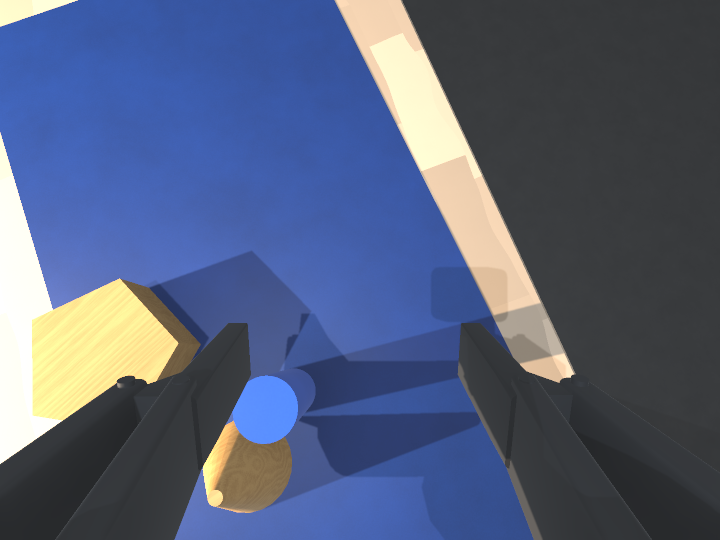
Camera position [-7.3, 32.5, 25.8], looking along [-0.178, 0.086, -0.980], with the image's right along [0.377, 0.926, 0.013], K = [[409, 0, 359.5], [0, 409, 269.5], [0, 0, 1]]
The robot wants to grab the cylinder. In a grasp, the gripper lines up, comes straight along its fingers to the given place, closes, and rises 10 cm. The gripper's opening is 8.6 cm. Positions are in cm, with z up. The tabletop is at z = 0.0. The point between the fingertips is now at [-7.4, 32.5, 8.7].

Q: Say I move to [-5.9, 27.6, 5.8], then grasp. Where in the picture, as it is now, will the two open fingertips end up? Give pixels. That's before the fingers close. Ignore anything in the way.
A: [175, 421] and [361, 421]

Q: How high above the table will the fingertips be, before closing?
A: 5.8 cm

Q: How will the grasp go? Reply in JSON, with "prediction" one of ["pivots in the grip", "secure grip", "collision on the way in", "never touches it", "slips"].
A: {"prediction": "secure grip"}

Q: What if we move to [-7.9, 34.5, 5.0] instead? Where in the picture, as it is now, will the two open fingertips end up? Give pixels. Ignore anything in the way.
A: [301, 325] and [472, 325]

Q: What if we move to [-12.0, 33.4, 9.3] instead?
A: [228, 237] and [435, 238]

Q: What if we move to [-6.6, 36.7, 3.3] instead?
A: [352, 334] and [509, 334]

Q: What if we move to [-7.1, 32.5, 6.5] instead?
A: [262, 355] and [449, 354]

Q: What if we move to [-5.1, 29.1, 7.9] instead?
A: [191, 434] and [401, 433]

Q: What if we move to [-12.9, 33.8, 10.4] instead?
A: [222, 204] and [440, 205]

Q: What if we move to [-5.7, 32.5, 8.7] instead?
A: [262, 388] and [476, 387]

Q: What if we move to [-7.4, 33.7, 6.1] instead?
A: [285, 341] and [467, 340]
